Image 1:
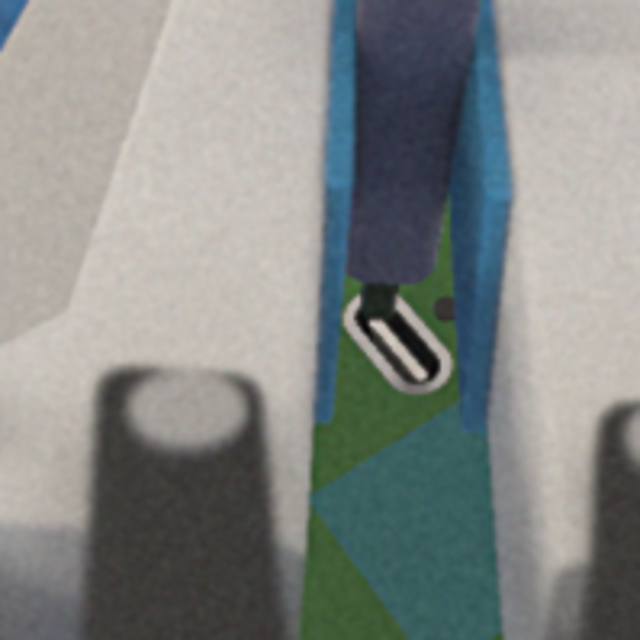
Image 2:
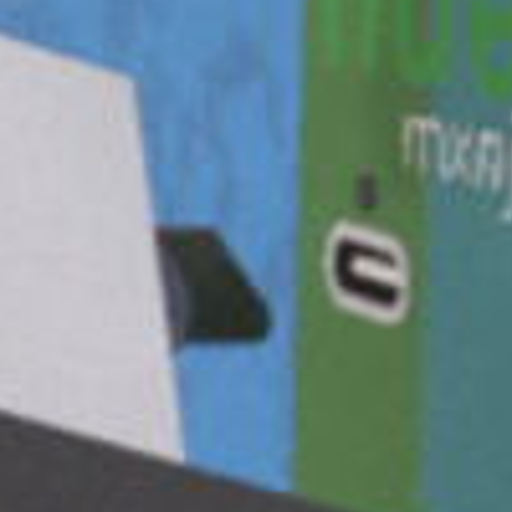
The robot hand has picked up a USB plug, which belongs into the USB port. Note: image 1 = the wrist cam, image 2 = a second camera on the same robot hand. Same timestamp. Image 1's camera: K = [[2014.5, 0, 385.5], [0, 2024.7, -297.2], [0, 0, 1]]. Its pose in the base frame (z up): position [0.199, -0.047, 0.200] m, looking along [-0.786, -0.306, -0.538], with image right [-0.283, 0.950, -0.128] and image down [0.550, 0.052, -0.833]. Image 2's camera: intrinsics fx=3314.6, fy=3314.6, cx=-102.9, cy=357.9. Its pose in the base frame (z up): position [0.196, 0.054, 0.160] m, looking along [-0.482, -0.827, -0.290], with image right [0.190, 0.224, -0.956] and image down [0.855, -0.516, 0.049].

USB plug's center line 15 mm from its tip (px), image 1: (395, 149)
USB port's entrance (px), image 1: (397, 341)
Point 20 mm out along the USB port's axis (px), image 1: (360, 142)
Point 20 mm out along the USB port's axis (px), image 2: (23, 287)
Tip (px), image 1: (379, 270)
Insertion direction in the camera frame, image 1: [0.13, 0.83, 0.54]
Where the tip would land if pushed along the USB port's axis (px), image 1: (393, 343)
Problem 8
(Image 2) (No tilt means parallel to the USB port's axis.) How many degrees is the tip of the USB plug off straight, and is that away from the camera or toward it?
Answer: 16.0°, away from the camera
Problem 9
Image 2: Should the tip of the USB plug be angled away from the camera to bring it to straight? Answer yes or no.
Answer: no
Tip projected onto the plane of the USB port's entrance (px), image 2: (366, 278)
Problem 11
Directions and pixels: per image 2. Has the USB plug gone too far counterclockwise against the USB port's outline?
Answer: No
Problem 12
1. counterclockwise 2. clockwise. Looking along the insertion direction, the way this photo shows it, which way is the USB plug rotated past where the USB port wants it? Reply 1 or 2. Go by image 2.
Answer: 2
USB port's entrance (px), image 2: (366, 272)
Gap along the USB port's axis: 8 mm
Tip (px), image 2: (235, 284)
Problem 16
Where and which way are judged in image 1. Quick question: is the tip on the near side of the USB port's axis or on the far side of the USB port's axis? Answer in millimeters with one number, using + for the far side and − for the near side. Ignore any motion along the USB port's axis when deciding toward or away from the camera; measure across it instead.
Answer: 0
